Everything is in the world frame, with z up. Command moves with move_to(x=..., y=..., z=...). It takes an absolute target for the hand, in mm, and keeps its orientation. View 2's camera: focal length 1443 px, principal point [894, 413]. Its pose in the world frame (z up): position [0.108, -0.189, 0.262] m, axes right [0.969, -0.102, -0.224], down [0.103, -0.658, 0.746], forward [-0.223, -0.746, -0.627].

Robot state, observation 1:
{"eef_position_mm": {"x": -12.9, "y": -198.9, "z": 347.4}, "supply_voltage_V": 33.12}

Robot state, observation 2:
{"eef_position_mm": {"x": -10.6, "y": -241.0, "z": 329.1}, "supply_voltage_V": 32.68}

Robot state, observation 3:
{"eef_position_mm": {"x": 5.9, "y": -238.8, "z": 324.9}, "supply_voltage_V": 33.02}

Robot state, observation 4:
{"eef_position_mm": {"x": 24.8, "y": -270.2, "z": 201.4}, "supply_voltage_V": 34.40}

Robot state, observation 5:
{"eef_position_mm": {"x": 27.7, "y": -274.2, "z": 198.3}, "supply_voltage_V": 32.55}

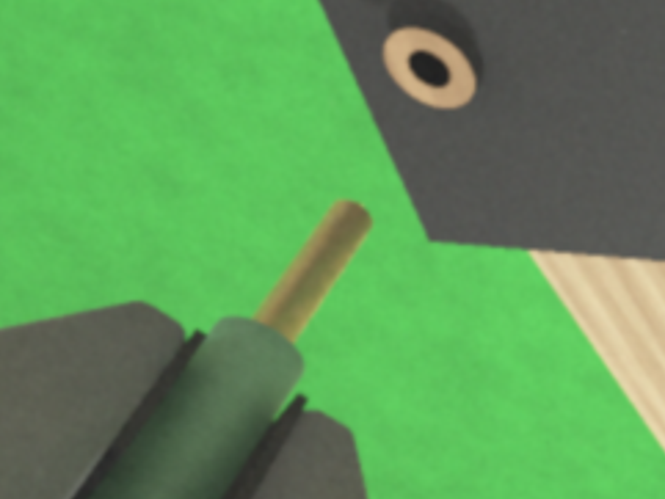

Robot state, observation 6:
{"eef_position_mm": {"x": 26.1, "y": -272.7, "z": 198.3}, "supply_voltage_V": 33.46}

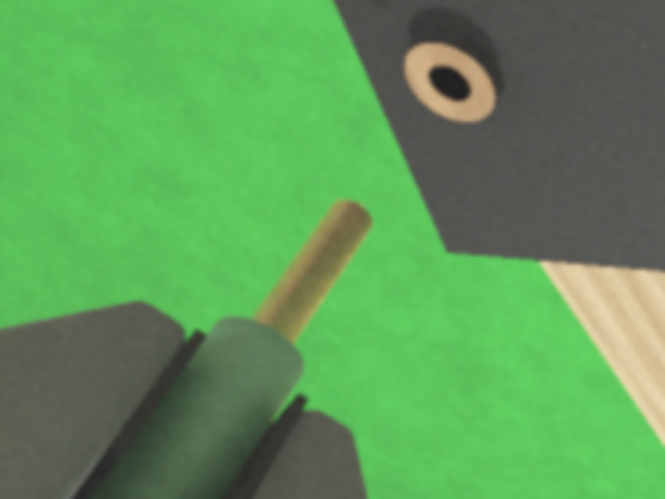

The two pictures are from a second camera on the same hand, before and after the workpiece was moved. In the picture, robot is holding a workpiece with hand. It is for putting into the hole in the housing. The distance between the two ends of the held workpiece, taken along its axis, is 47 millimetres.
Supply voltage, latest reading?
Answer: 33.46 V

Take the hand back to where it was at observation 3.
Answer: move_to(x=5.9, y=-238.8, z=324.9)

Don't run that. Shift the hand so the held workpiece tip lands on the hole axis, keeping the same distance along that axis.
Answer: move_to(x=33.4, y=-265.7, z=198.3)
